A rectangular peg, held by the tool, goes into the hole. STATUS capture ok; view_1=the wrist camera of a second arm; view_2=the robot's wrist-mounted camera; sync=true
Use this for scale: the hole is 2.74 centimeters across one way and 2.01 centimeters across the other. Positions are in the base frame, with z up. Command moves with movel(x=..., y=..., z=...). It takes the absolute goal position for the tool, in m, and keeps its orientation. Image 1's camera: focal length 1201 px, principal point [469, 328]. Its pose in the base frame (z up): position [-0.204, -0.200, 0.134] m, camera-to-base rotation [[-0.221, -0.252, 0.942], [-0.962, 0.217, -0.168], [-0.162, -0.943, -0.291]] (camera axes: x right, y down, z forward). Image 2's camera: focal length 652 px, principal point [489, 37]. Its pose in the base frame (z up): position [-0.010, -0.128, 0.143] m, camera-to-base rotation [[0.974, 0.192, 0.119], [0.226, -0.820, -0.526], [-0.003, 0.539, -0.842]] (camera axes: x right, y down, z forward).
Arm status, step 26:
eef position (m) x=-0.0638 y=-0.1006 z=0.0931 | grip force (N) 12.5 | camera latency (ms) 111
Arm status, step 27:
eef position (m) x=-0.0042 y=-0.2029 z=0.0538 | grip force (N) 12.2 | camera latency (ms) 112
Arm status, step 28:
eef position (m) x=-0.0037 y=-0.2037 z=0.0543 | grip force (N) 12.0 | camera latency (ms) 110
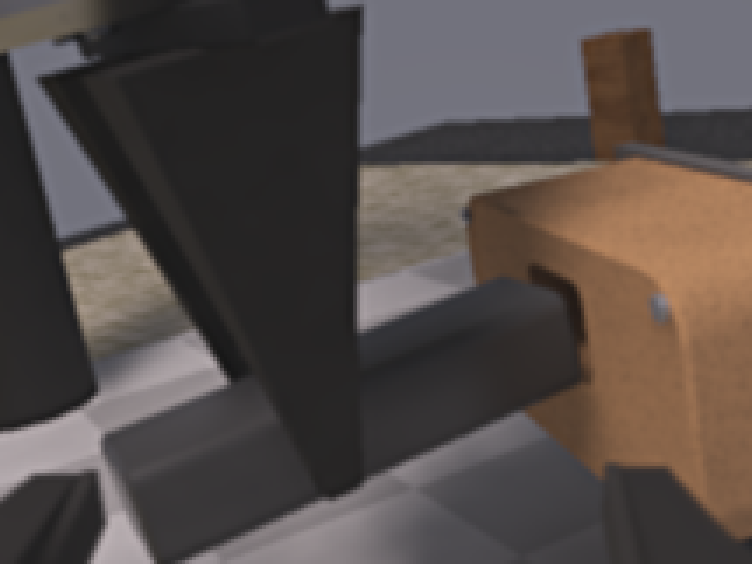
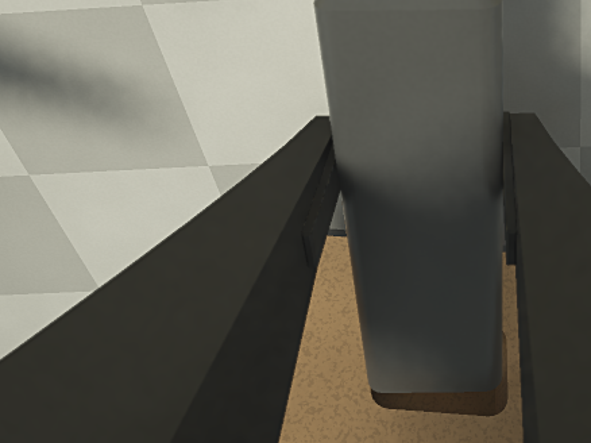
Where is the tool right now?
x=-0.0037 y=-0.2037 z=0.0543
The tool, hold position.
movel(x=-0.0037, y=-0.2037, z=0.0543)
